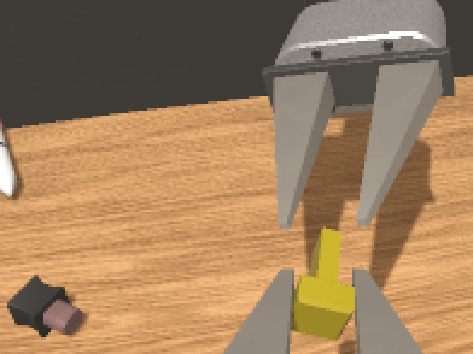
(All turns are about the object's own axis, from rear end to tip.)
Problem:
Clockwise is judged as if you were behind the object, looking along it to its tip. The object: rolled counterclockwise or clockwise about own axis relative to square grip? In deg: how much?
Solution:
16.1° clockwise
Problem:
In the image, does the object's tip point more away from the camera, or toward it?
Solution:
Away
